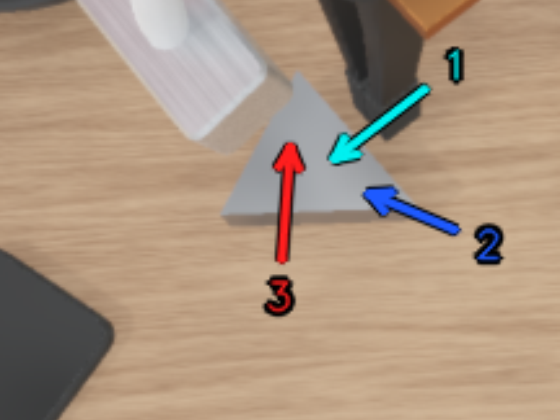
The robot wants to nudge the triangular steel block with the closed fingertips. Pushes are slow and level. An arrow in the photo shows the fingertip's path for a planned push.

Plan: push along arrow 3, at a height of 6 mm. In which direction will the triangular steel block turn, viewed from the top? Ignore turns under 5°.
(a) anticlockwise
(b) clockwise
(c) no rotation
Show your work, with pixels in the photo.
The push goes from (281, 259) to (290, 147).
In the photo, it goes mostly up.
The center of mass is at (314, 170).
The push's line passes left of the center of mass.
Pushing up, left of the center of mass, turns it clockwise.
Answer: b
